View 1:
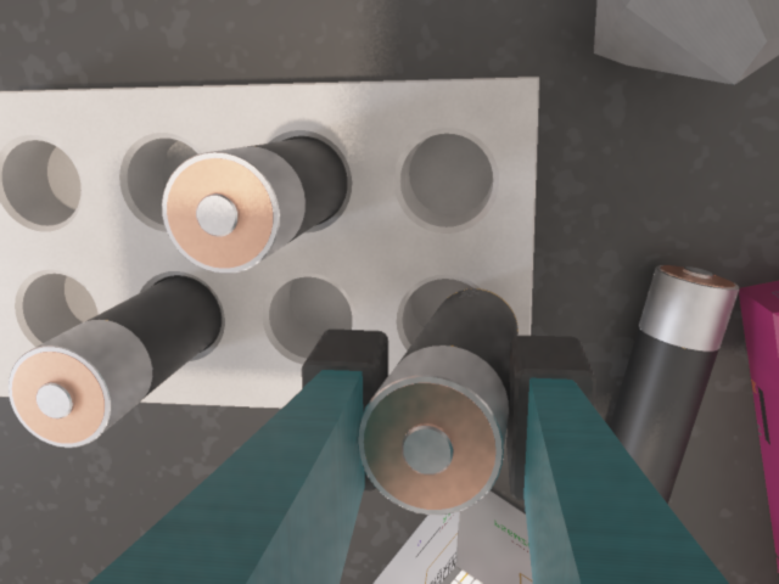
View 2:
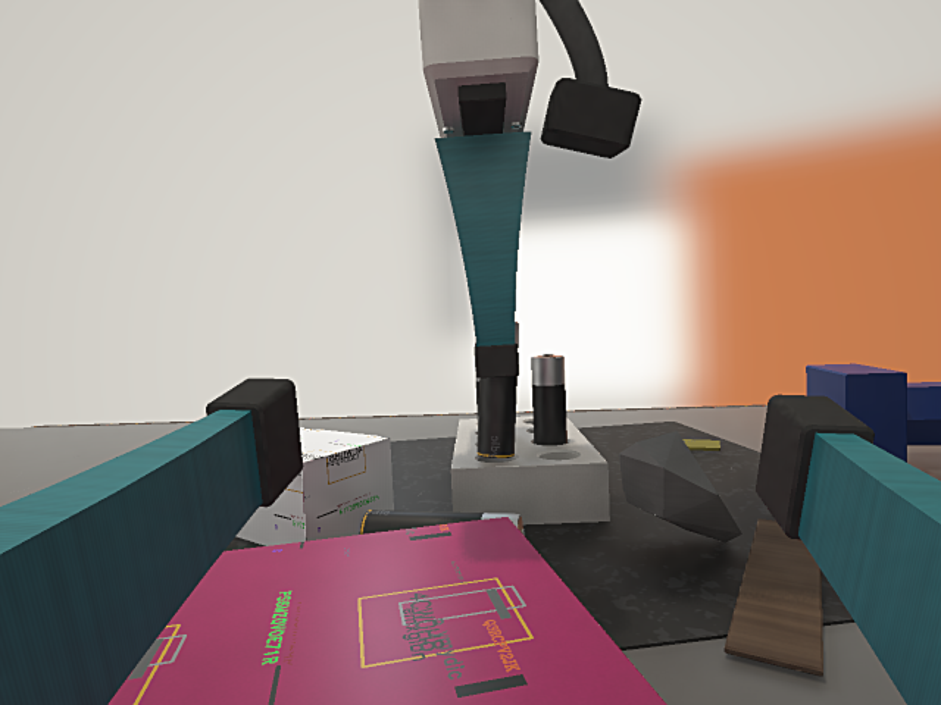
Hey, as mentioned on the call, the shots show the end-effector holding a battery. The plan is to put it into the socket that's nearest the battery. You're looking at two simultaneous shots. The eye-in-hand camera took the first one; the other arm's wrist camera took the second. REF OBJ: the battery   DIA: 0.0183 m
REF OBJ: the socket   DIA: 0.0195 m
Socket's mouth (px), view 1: (445, 323)
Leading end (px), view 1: (475, 329)
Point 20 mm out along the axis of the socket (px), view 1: (439, 354)
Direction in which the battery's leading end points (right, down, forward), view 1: [0.21, -0.17, 0.96]
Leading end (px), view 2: (495, 455)
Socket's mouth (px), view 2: (496, 457)
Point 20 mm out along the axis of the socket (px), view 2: (494, 417)
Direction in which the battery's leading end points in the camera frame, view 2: [-0.04, 1.00, -0.01]
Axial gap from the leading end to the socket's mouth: 2 mm
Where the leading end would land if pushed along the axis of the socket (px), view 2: (495, 460)
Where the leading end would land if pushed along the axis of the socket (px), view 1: (475, 326)

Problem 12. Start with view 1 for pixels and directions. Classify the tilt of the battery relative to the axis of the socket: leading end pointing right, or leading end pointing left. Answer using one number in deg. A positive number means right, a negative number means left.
4

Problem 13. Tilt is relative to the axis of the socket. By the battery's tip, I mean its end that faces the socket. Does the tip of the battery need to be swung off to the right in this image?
No.

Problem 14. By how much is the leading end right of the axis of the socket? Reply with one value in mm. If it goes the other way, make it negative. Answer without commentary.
6

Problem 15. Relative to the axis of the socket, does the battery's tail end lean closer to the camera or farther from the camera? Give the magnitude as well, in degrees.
Closer, 4°

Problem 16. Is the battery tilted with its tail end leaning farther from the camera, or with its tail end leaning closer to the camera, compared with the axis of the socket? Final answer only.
Closer
